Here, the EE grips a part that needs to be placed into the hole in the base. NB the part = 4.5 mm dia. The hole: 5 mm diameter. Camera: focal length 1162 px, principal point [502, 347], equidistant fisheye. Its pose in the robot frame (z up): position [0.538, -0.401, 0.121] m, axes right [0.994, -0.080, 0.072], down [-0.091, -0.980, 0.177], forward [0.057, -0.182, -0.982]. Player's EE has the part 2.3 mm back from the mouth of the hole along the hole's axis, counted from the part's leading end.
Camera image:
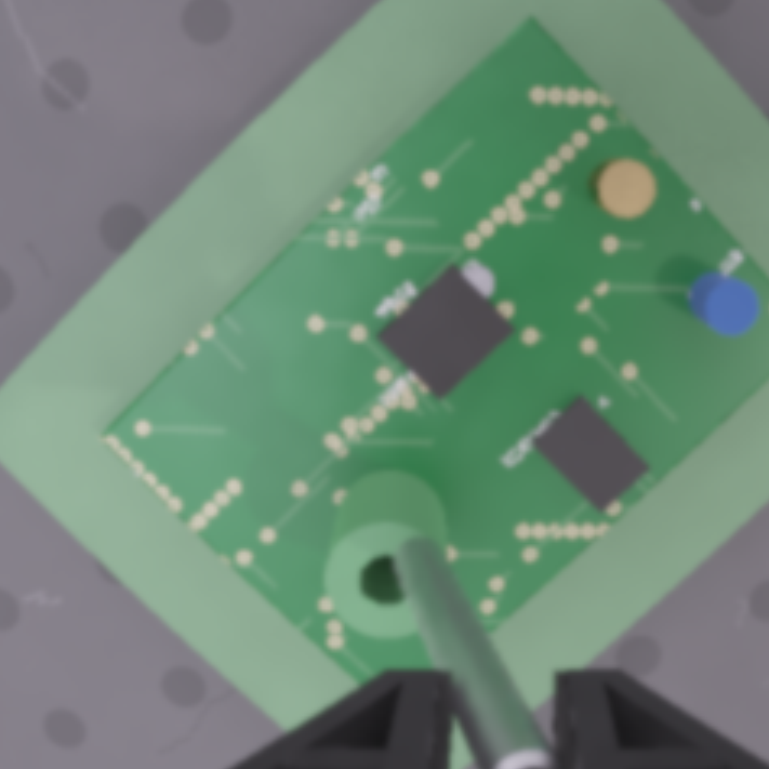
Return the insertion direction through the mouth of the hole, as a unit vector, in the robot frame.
[0.00, 0.00, -1.00]
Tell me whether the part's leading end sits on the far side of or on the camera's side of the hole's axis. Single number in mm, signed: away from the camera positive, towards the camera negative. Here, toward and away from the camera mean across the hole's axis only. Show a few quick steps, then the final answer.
Tip at [418, 558], hole at [386, 581]
Gap along the axis ≈ 2.3 mm
Pushed straight in, it lands at [418, 549]
Its miss has a component of 32.7 px towards the camera
Scale that way ≈ 10.37 px/mm
Offset = 32.7 / 10.37 = 3.2 mm
=> -3.2
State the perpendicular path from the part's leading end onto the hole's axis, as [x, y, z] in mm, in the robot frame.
[-3.1, -2.8, 0.0]
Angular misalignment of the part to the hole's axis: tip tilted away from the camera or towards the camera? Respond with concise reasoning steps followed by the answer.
Tip at [418, 558]
30 mm back along its center line: [487, 704]
If it were straight, that would be at [419, 723]
The difference has a component of 18.0 px towards the camera
At about 13.72 px/mm, that's 18.0 / 13.72 = 1.3 mm
Its rear end leans asin(1.3 / 30) = 2° that way, so its tip points away from the camera
=> away
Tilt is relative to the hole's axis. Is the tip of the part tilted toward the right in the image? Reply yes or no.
no
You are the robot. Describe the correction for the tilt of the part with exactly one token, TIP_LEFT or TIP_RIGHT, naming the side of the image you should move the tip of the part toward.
TIP_RIGHT
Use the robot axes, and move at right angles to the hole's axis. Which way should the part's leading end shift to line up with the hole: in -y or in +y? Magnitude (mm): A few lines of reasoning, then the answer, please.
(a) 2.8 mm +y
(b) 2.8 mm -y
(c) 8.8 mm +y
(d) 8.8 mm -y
Move right ≈ -2.7 mm, along [0.99, -0.13, 0.00]
Move away from the camera ≈ 3.2 mm, along [-0.13, -0.99, 0.00]
y: -2.7 × -0.13 + 3.2 × -0.99 = -2.8 mm
=> b
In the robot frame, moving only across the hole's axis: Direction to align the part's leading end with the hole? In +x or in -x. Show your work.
Move right ≈ -2.7 mm, along [0.99, -0.13, 0.00]
Move away from the camera ≈ 3.2 mm, along [-0.13, -0.99, 0.00]
x: -2.7 × 0.99 + 3.2 × -0.13 = -3.1 mm
=> -x
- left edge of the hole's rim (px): [359, 580]
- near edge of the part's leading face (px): [418, 541]
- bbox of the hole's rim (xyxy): [359, 556, 414, 606]
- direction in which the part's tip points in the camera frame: [-0.21, -0.14, 0.97]
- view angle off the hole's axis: 22°
